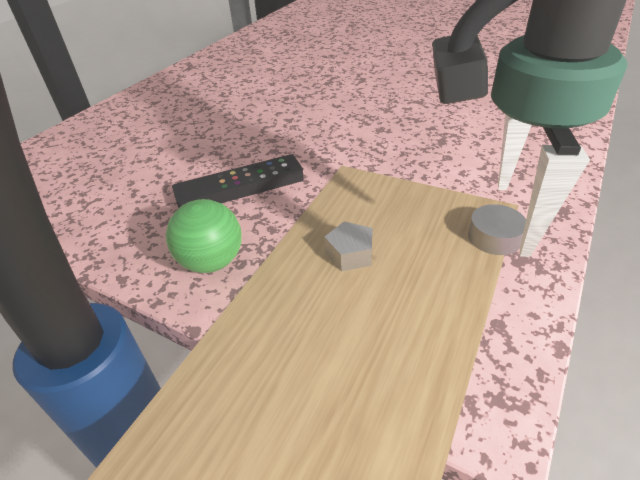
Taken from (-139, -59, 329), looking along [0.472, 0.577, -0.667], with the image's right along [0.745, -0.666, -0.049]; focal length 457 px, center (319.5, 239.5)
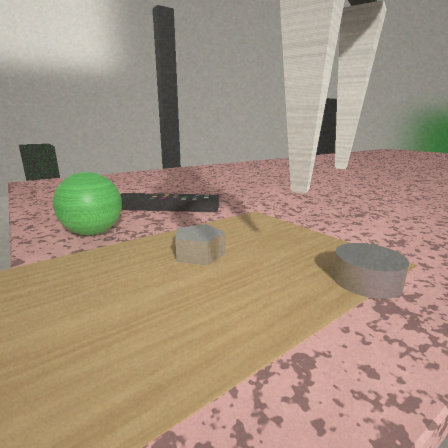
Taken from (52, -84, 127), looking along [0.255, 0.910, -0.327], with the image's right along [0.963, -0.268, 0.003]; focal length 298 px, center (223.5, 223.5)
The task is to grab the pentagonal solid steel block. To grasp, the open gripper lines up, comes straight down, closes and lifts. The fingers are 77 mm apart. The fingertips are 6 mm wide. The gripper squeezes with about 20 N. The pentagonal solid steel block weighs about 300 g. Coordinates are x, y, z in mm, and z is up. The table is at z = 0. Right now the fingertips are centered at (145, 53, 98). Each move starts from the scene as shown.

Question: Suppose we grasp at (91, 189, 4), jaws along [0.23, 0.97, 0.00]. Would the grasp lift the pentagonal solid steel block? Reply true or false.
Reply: true

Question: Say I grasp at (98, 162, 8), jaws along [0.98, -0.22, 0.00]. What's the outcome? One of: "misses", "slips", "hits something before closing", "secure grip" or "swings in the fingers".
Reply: slips
